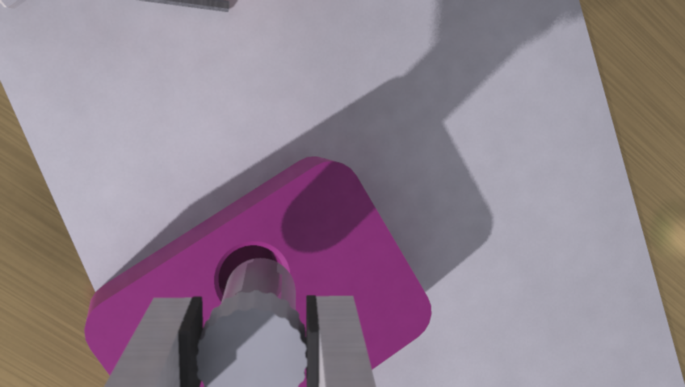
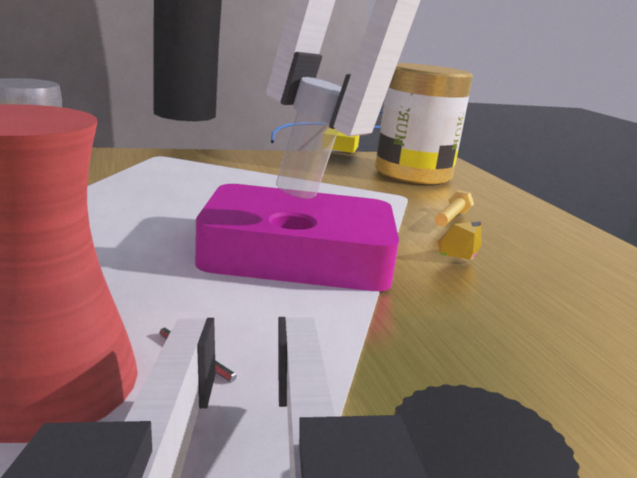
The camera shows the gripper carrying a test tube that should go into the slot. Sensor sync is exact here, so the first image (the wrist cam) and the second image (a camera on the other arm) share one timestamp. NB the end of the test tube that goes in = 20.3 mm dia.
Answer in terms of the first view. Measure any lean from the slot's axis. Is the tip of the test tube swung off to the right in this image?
Yes.

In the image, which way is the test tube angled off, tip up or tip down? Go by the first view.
Tip up

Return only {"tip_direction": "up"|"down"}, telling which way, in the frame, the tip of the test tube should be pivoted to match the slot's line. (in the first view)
{"tip_direction": "down"}
